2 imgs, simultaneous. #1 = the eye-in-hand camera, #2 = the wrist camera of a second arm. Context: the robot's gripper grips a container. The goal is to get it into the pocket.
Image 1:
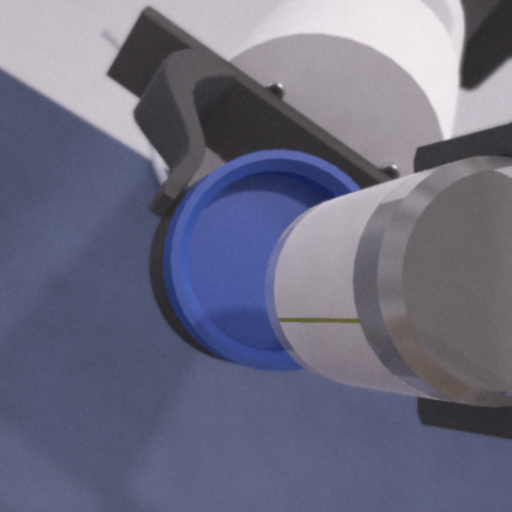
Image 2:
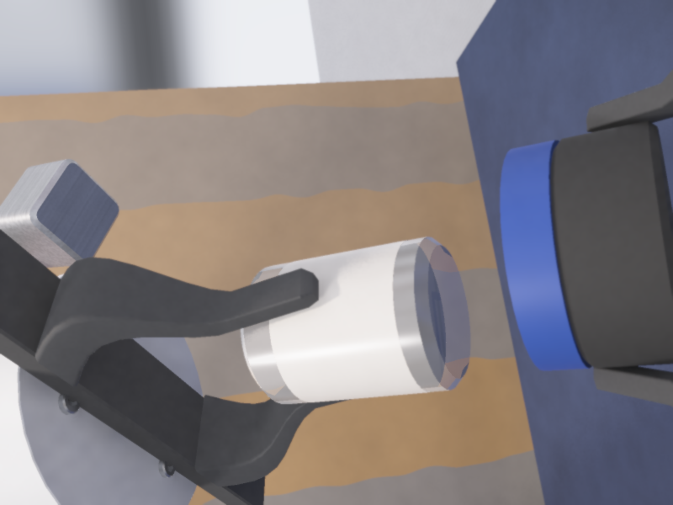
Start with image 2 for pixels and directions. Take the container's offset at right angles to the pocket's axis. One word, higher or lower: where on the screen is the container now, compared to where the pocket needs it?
lower

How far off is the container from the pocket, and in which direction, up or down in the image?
8.2 mm down

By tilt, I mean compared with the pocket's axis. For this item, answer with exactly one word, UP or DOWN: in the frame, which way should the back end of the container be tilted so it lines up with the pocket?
UP

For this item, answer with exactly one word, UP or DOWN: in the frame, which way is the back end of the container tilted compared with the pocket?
DOWN

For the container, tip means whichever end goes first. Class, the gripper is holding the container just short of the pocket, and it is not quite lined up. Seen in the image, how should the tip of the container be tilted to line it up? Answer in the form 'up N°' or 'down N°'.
down 2.0°

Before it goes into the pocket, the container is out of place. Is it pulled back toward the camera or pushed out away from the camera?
Pushed out

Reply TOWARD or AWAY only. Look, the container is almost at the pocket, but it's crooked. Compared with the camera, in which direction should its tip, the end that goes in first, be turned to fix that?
TOWARD
